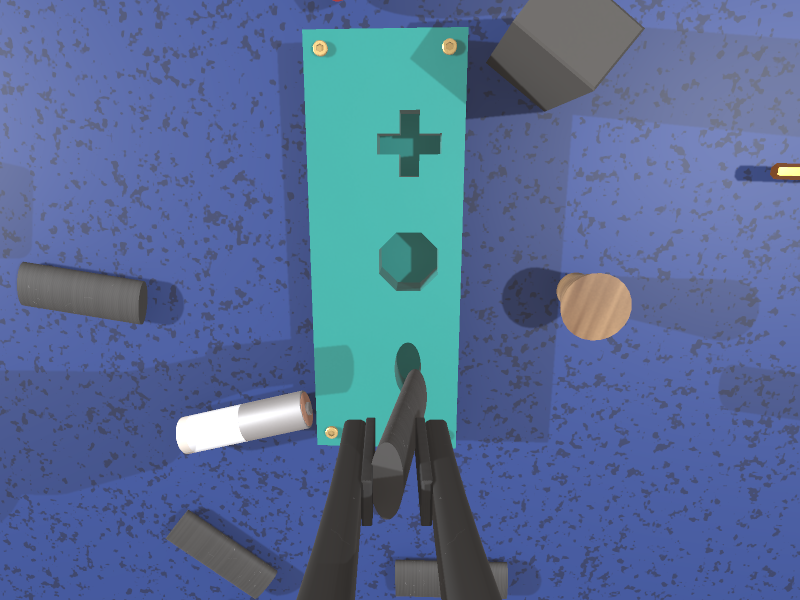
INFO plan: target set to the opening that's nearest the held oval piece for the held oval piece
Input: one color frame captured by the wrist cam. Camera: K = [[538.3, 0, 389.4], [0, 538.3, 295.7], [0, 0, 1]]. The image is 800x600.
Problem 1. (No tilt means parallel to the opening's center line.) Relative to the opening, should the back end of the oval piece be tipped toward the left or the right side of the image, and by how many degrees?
Toward the right side, 7 degrees
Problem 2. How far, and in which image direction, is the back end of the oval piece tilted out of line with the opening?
7° to the left
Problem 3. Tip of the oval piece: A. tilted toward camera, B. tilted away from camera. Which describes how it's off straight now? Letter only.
B
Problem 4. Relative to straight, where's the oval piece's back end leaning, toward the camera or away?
It's leaning toward the camera.
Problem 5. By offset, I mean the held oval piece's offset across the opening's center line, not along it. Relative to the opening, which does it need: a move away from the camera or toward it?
away
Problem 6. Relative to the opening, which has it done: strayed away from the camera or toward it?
toward
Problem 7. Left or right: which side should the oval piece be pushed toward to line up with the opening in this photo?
left
